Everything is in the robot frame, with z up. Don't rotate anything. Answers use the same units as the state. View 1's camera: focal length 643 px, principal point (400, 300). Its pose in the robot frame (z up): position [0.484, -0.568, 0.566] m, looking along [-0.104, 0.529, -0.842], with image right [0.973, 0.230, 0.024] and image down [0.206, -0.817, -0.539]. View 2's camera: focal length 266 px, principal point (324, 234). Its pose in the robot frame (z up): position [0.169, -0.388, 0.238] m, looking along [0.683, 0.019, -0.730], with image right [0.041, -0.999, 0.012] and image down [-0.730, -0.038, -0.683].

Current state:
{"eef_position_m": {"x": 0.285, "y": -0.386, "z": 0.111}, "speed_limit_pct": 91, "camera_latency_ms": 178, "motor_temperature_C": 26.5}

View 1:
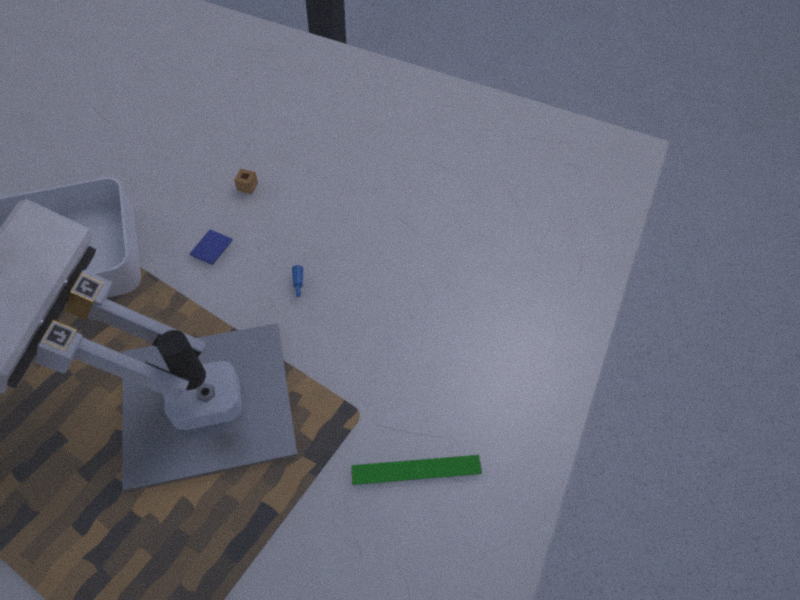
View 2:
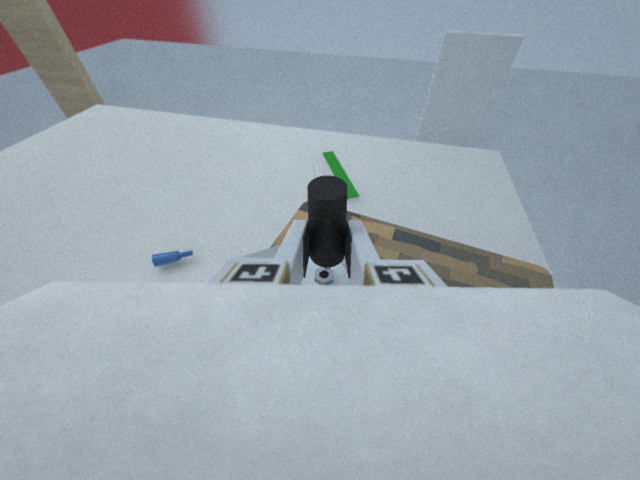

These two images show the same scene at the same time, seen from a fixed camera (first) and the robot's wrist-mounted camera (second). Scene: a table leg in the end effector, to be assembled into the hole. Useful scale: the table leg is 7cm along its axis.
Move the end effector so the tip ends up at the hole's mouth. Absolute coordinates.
{"x": 0.289, "y": -0.384, "z": 0.096}
